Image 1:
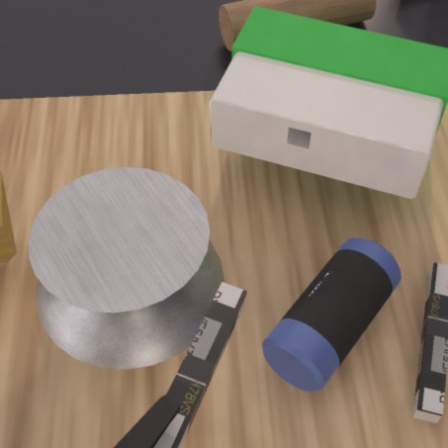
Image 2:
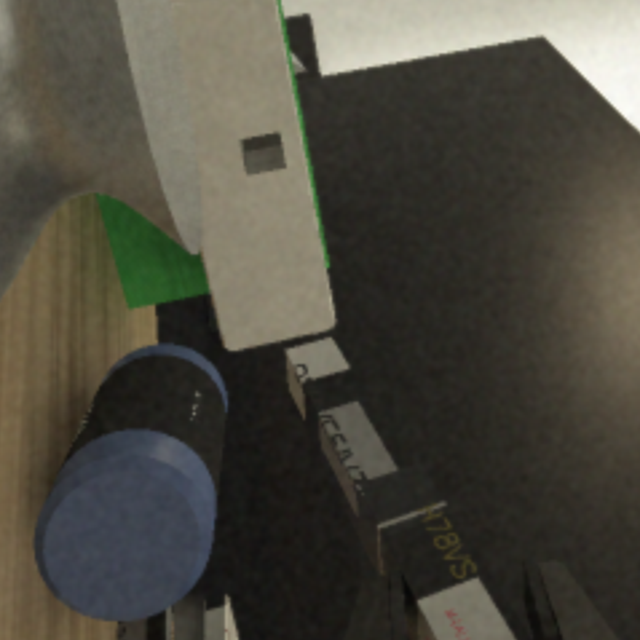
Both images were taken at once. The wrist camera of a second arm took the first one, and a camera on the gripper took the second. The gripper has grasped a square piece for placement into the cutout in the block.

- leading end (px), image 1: [232, 295]
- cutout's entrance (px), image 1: [298, 138]
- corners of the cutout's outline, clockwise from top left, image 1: [288, 127], [311, 132], [308, 149], [286, 143]
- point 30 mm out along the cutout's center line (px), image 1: [278, 187]
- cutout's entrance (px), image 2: [263, 154]
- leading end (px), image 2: [315, 366]
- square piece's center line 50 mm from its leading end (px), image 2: [438, 587]
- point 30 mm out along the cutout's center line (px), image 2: [270, 211]
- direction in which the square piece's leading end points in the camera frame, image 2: [-0.41, -0.33, 0.85]
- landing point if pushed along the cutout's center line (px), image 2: [279, 151]
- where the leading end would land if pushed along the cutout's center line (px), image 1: [299, 131]

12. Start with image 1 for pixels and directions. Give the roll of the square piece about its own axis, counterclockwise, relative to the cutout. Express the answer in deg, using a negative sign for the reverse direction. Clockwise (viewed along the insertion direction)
-5

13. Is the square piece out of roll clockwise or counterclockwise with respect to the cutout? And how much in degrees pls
clockwise, 5°

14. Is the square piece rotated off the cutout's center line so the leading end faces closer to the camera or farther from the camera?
farther

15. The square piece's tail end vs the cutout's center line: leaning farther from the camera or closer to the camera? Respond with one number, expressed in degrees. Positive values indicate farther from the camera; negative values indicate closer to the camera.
-12

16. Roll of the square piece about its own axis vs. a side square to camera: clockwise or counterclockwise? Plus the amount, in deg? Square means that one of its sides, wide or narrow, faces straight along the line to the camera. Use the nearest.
counterclockwise, 7°

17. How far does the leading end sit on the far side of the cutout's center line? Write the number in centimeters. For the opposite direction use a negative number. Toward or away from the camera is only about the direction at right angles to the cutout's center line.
-0.41

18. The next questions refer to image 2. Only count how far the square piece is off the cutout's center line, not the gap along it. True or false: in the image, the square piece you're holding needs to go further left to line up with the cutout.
True

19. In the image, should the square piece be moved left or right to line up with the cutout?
Left
